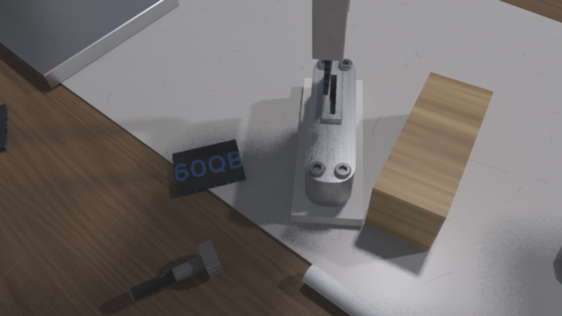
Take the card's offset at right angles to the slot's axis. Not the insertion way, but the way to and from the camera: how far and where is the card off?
4.4 mm too far from the camera
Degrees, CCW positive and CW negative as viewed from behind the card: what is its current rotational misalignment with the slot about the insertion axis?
-3°
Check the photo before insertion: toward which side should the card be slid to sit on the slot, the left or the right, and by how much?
The right, 2.6 mm
